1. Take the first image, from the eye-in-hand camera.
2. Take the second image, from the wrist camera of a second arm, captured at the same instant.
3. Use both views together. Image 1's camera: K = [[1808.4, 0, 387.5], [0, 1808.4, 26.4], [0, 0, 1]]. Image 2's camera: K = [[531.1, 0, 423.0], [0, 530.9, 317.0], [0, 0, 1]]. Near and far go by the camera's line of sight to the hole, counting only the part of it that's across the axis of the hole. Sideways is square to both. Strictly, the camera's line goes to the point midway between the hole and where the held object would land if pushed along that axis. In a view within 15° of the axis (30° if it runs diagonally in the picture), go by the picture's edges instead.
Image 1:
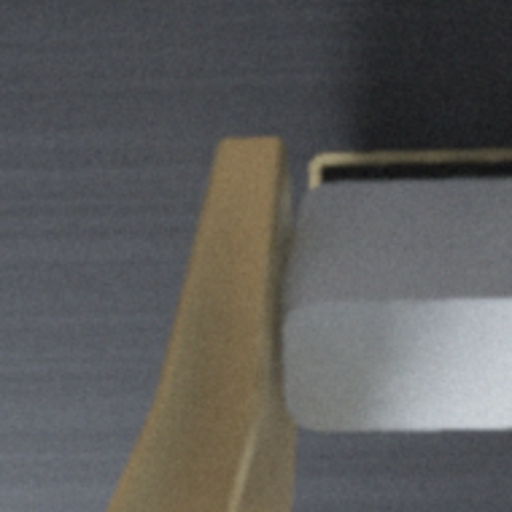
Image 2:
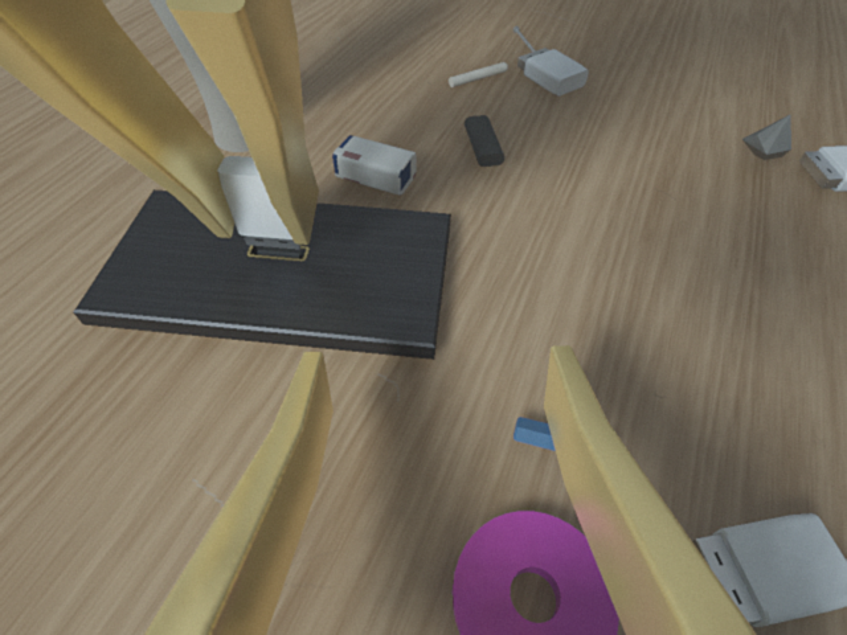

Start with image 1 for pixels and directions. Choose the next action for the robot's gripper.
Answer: It's lined up and straight, so push it straight in.
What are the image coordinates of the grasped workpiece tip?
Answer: [435, 209]
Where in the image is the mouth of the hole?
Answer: [436, 192]
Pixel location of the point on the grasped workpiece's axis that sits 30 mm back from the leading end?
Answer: [437, 344]
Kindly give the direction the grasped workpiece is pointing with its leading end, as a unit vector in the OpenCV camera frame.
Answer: [0.02, -0.22, 0.98]
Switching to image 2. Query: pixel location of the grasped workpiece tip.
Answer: [275, 242]
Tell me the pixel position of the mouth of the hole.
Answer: [278, 251]
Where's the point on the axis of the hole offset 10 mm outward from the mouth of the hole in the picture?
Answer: [272, 231]
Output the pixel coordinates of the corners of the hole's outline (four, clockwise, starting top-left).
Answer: [253, 243], [306, 248], [303, 259], [249, 254]
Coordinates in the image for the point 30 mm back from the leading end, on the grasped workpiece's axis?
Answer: [255, 176]
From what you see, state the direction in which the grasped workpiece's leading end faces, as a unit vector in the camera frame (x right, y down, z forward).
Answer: [-0.01, 0.61, 0.79]
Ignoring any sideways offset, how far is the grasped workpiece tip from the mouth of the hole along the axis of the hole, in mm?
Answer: 5 mm
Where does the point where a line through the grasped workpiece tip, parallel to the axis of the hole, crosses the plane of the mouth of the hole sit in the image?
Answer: [277, 251]
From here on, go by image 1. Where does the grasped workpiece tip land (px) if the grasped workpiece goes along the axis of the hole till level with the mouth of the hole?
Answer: [434, 192]
